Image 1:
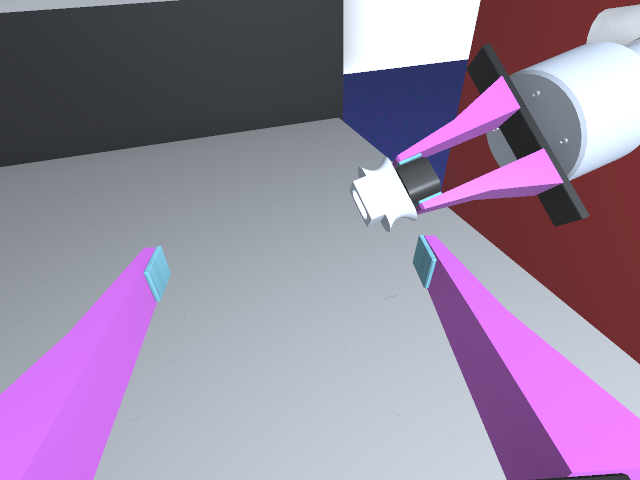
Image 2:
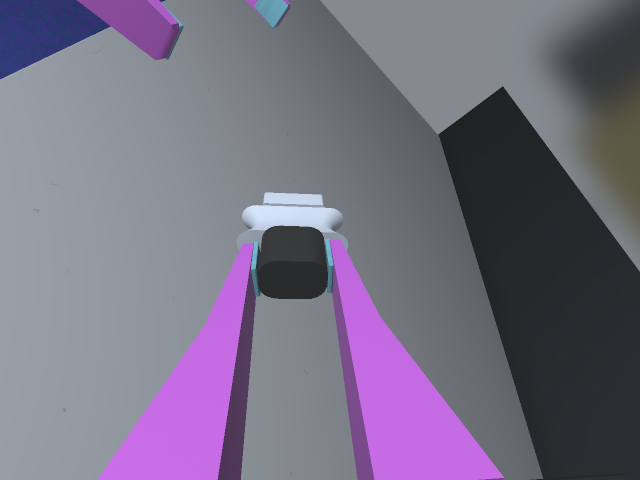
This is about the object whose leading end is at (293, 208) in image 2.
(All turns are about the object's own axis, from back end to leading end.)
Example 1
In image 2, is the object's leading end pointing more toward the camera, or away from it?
away

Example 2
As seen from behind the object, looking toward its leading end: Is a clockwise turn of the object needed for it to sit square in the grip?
no
